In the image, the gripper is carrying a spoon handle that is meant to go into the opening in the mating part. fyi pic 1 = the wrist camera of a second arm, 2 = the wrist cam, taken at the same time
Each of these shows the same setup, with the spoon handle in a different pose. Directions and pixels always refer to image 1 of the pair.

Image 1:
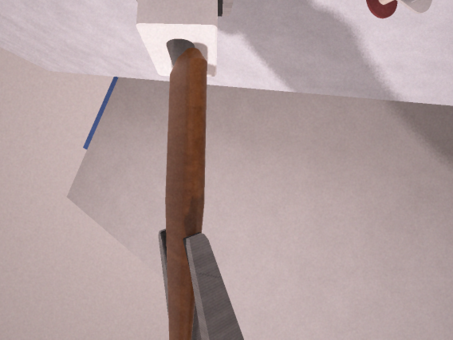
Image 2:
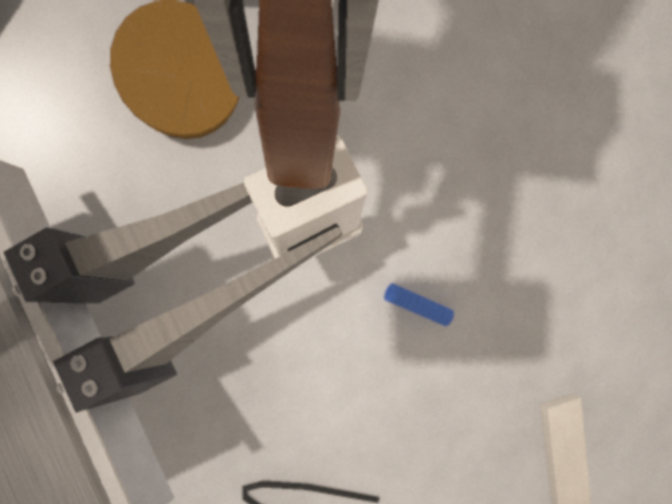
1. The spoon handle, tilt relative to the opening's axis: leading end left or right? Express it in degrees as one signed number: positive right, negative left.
-0.5
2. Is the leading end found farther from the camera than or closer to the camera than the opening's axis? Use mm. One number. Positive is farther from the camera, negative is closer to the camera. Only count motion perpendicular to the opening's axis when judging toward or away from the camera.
-1.5
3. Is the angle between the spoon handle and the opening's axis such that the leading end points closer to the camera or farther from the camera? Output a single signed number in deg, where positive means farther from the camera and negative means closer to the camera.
-2.8
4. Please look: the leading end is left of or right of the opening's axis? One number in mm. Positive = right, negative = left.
1.4
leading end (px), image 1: [187, 55]
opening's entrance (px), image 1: [182, 55]
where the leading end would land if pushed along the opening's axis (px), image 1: [187, 53]

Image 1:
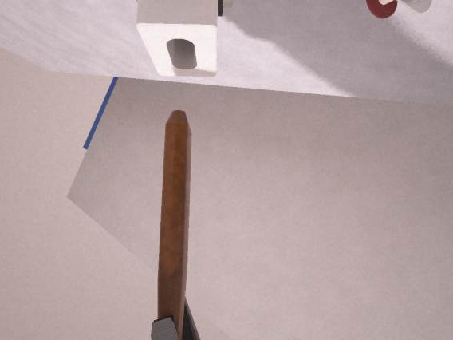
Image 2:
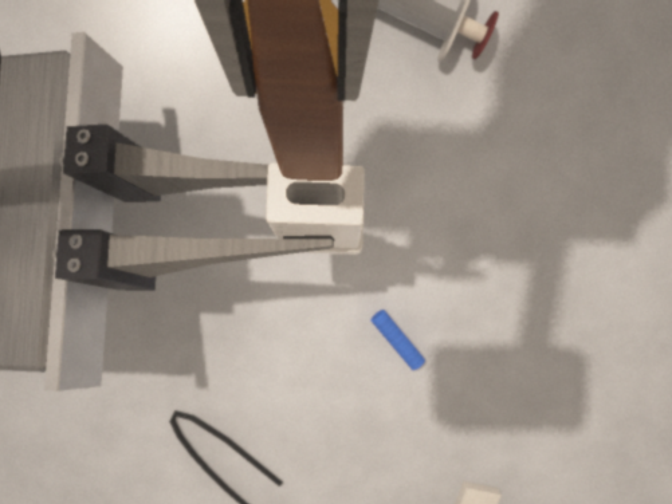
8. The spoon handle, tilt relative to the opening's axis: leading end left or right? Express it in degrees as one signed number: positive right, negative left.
0.0
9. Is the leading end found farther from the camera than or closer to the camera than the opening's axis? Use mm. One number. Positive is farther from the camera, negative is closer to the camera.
0.0
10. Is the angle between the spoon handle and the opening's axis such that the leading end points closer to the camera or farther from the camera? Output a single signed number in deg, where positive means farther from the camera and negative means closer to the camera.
0.0
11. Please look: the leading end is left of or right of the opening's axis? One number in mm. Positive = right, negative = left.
0.0
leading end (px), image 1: [180, 115]
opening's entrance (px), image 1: [182, 55]
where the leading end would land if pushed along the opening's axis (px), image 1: [182, 55]

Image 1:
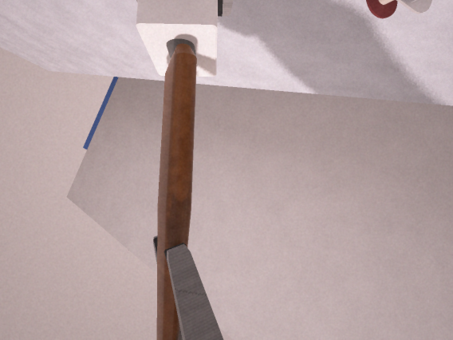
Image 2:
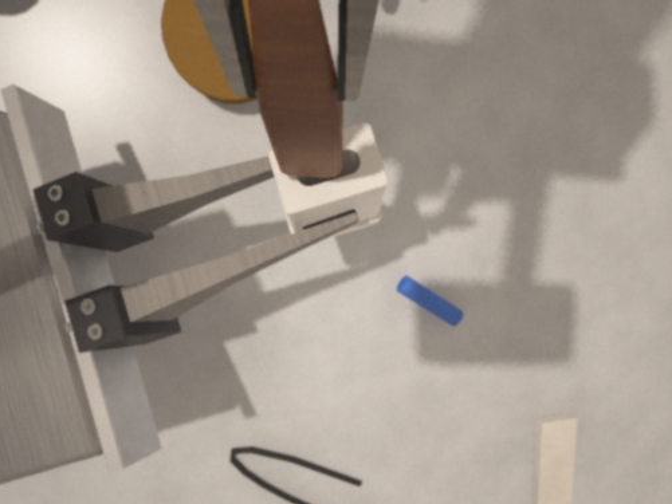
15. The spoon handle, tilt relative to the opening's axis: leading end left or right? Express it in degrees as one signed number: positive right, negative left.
0.2
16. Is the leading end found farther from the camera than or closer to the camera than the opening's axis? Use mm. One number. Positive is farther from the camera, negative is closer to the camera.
-4.8
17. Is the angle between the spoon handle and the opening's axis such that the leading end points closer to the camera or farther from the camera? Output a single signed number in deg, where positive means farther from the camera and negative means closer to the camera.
0.0
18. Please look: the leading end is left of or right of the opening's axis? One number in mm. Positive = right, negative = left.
-0.6
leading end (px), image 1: [180, 52]
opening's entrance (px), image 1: [182, 55]
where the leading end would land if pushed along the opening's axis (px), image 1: [180, 47]

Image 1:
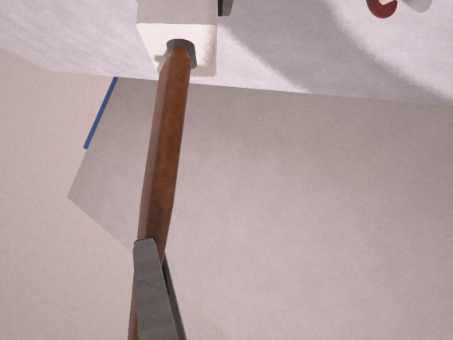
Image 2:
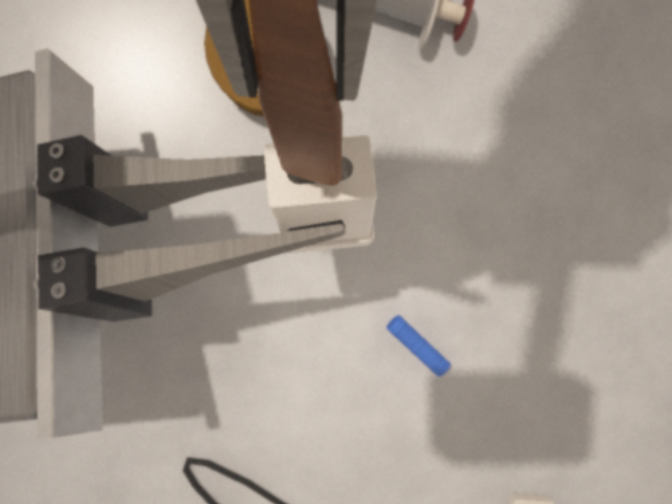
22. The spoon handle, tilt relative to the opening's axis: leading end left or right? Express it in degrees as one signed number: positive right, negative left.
4.9
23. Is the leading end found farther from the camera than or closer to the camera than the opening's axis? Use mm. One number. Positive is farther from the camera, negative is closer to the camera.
-2.0
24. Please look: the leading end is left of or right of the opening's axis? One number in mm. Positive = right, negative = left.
-1.7
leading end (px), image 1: [176, 54]
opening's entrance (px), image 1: [182, 55]
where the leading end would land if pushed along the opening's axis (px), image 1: [176, 51]

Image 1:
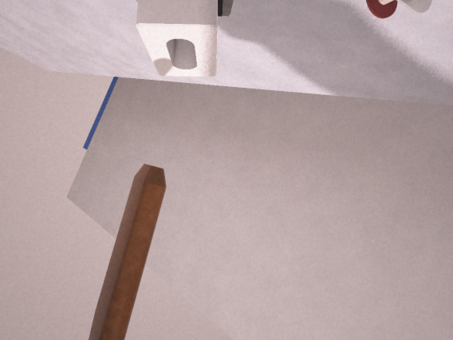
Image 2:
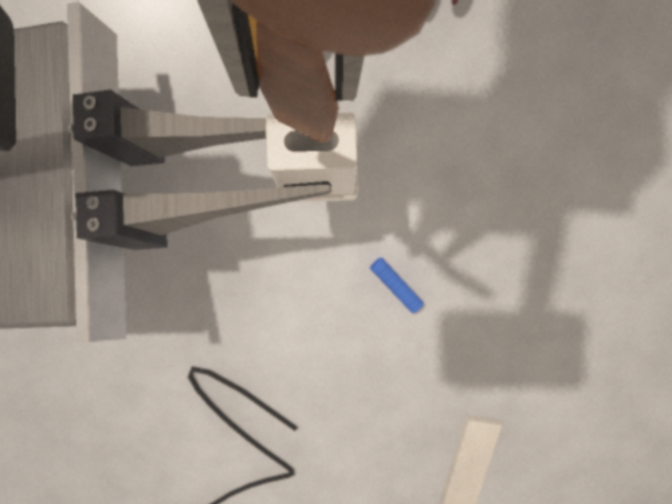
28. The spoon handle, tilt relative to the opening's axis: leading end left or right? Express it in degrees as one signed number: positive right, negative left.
12.6
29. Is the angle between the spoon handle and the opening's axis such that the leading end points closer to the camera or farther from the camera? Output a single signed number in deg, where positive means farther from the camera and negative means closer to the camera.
-4.5
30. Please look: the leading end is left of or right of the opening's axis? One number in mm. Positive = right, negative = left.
-6.2
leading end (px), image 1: [153, 166]
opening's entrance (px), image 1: [182, 55]
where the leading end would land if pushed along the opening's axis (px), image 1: [159, 54]

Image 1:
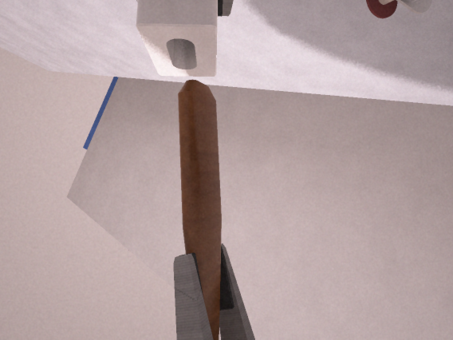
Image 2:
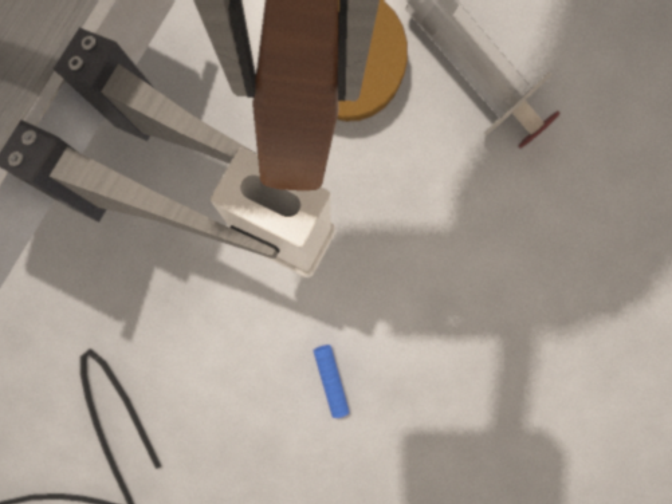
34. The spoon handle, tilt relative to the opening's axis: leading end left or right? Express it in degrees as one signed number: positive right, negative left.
-4.2
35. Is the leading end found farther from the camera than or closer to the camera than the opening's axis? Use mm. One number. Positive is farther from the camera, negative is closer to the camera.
4.7
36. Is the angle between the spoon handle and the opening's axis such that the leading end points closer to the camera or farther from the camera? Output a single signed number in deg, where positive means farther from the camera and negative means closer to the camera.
-4.2
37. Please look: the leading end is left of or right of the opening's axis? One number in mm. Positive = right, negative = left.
4.5
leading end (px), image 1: [197, 84]
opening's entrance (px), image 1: [182, 55]
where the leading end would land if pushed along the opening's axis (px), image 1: [198, 64]
